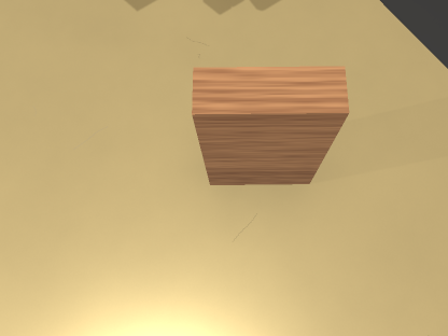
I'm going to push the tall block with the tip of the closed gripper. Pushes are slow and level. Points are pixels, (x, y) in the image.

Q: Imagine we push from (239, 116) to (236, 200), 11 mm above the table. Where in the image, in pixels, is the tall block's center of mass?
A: (263, 138)

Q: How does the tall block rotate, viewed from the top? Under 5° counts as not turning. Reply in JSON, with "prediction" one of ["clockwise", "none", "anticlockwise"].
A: {"prediction": "anticlockwise"}
